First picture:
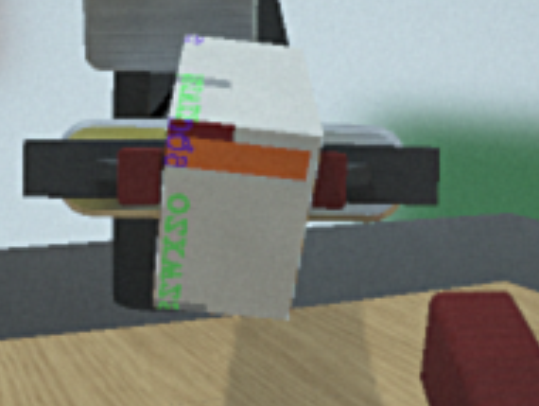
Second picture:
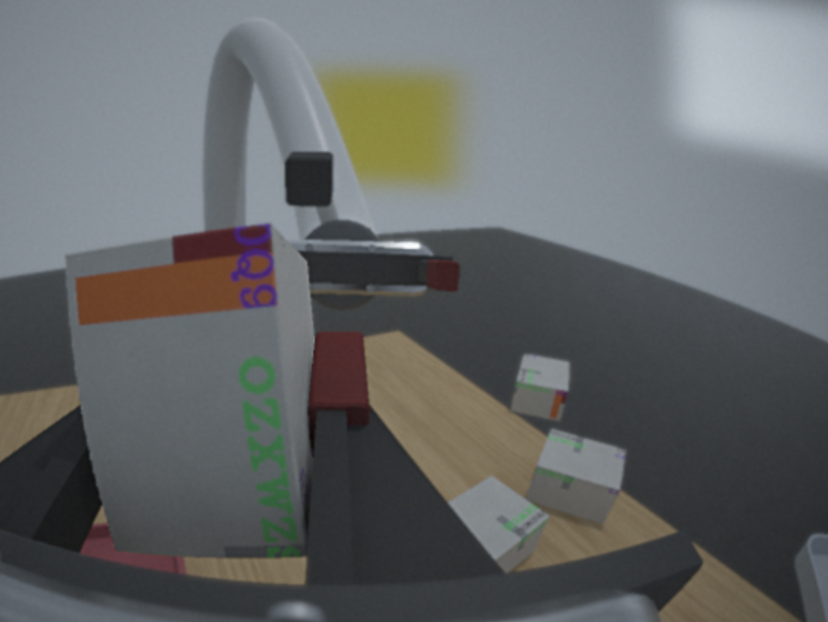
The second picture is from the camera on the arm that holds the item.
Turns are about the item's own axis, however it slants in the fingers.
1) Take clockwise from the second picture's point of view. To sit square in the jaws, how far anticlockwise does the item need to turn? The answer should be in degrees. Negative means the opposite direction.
-5.6
